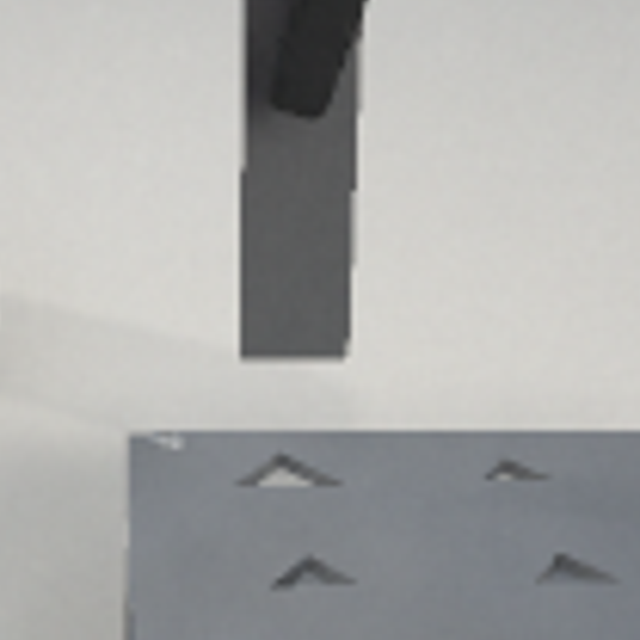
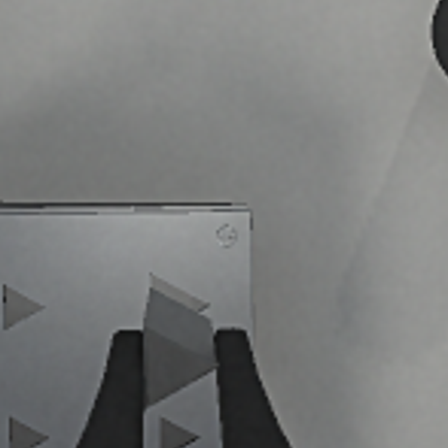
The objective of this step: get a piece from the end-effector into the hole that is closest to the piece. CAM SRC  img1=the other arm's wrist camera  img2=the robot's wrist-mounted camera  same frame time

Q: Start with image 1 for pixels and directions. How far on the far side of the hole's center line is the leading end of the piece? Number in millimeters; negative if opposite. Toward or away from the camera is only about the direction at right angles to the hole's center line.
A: 0.1

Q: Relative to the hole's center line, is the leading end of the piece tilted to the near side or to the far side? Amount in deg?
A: 0 degrees

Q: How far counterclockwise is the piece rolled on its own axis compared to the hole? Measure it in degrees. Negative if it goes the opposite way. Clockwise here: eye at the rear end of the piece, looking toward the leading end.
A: 0
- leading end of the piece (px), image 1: (290, 353)
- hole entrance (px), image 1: (286, 474)
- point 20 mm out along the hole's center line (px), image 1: (290, 320)
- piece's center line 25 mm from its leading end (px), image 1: (296, 146)
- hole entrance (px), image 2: (170, 306)
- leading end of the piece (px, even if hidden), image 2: (170, 319)
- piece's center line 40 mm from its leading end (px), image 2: (169, 363)
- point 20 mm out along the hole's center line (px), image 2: (170, 323)
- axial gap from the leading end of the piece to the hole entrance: 15.9 mm
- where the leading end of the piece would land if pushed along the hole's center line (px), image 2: (171, 306)
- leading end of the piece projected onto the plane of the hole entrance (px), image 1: (287, 474)

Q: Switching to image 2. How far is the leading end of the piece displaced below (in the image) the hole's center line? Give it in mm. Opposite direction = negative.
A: 0.1

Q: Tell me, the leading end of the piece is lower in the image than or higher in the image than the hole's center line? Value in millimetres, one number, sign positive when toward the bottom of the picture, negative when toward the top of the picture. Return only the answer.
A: 0.1
